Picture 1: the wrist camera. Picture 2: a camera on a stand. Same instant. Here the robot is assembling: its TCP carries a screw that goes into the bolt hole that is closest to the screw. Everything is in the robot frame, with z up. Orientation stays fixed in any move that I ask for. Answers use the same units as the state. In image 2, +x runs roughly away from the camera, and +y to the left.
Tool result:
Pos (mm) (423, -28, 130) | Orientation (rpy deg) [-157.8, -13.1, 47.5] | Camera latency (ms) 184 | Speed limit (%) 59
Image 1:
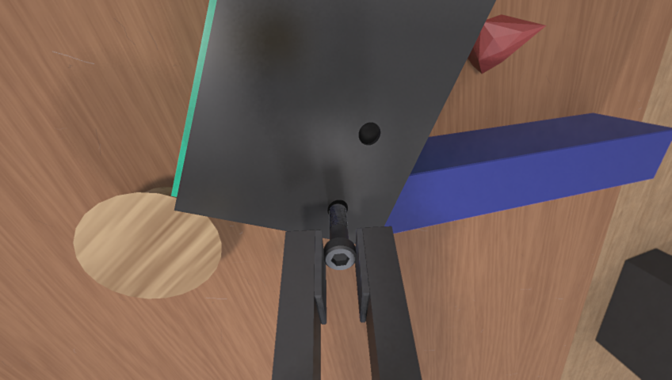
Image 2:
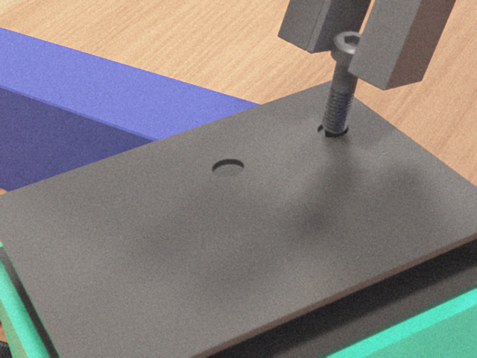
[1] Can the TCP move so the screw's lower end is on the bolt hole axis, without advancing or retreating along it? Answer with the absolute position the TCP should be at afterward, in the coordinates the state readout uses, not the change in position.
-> (423, -28, 130)
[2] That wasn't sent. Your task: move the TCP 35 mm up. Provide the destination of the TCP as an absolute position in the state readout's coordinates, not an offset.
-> (423, -28, 165)
